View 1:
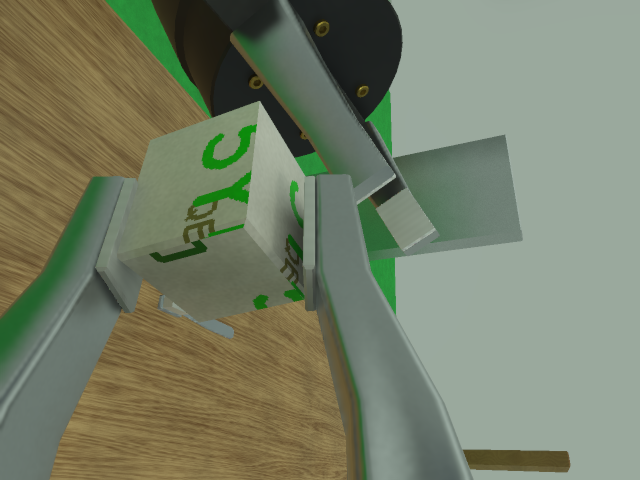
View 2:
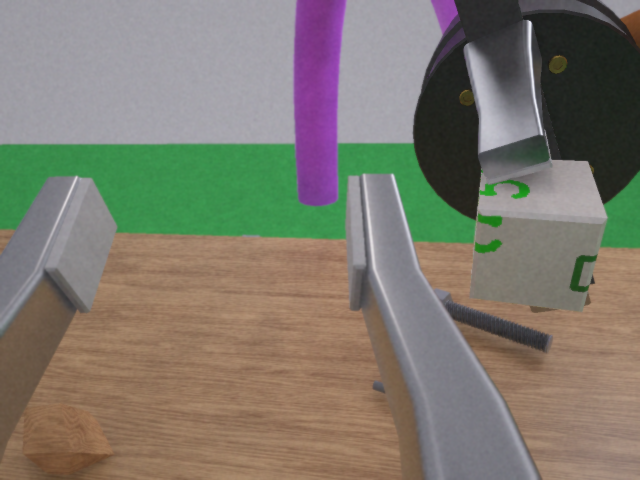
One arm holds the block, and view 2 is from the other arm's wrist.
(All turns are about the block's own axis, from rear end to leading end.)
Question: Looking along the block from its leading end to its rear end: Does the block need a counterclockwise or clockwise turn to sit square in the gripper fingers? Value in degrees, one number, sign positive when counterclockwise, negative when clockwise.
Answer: +22

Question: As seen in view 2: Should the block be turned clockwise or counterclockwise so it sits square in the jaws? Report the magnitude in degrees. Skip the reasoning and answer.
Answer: 22 deg counterclockwise

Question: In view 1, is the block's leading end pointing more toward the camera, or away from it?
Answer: Away

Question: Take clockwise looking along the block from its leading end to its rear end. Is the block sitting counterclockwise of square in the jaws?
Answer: No

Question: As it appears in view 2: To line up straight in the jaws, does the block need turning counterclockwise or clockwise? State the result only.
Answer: Counterclockwise
